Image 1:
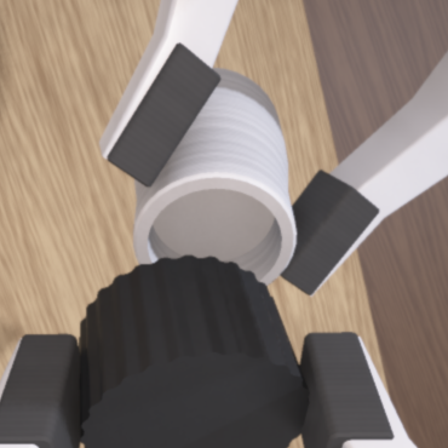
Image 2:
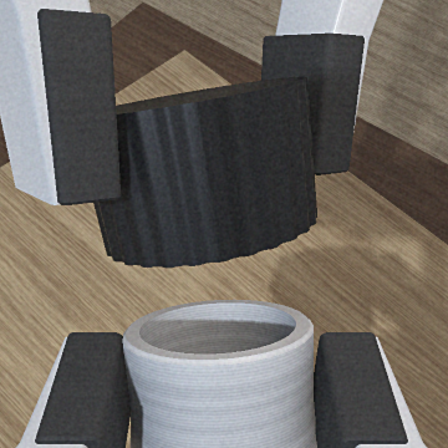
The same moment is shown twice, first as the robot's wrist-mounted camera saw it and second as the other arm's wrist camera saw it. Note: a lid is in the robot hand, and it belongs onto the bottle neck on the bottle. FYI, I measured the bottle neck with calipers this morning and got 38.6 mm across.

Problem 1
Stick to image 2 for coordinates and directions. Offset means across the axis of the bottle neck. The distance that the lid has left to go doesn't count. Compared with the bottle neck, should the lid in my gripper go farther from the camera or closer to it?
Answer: It should go closer to the camera.

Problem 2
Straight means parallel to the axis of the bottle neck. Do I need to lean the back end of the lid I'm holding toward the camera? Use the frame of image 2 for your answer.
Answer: No.

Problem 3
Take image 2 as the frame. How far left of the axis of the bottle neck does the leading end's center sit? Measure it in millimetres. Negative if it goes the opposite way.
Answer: 0.2

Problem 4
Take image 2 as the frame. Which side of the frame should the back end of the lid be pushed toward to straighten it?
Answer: Right

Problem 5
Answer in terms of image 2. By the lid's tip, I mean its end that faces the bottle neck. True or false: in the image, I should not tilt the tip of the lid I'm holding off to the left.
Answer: False

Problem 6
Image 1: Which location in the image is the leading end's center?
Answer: (180, 334)

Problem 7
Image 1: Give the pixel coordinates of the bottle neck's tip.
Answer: (214, 247)

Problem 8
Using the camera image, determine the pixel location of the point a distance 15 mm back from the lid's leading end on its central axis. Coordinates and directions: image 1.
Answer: (190, 384)

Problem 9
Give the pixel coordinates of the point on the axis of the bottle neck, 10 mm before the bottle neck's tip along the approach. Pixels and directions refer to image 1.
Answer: (216, 275)

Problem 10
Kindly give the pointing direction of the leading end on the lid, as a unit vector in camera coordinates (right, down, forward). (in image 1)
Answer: [-0.17, -0.72, 0.67]

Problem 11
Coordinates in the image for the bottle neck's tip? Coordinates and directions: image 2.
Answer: (217, 325)

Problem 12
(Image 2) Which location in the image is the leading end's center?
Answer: (210, 229)

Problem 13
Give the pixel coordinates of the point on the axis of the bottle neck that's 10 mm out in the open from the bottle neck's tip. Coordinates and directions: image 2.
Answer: (214, 276)

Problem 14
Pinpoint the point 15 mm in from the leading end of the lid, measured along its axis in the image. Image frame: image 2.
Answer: (198, 158)

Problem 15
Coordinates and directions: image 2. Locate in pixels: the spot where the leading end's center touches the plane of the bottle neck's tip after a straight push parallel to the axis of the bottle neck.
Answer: (215, 305)

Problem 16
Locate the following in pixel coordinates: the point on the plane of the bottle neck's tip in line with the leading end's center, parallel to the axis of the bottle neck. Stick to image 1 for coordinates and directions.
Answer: (180, 284)
